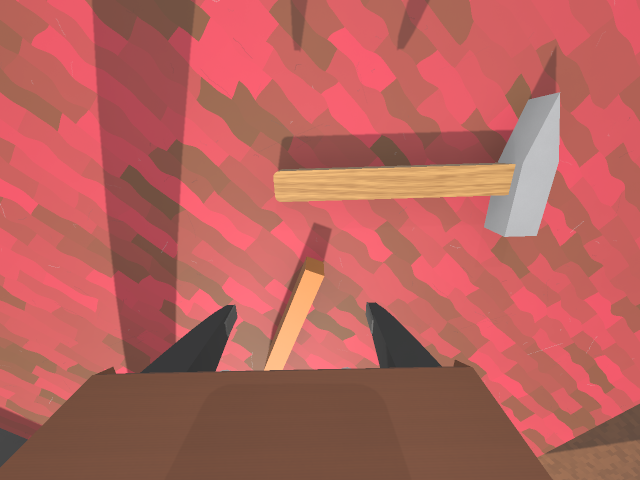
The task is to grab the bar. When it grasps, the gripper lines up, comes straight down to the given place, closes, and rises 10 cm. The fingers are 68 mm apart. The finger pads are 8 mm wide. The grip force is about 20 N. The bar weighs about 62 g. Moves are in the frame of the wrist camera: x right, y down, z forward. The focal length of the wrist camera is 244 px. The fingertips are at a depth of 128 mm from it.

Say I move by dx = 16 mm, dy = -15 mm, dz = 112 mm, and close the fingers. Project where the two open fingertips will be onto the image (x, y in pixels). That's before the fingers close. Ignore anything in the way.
(292, 262) and (361, 261)

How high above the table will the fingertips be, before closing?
7 mm

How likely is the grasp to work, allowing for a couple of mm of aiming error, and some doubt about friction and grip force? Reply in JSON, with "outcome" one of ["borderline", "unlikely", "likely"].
{"outcome": "borderline"}
